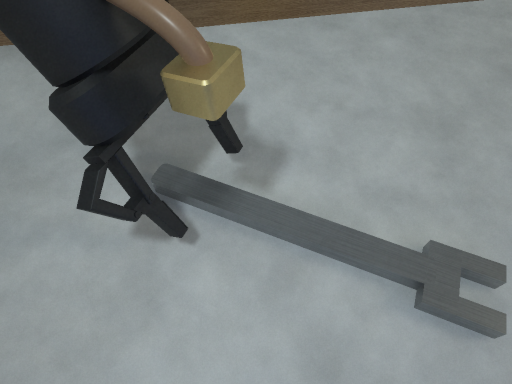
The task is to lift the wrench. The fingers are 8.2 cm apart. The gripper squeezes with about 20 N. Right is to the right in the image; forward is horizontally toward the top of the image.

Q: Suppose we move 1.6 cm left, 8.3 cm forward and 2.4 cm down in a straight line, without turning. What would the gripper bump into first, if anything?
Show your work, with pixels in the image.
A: Path of the gripper's tip: [209, 187] to [202, 134]
Height above the table: 2.6 cm to 0.2 cm
After 4.2 cm, a finger hits the wrench at [173, 190].
Answer: The wrench
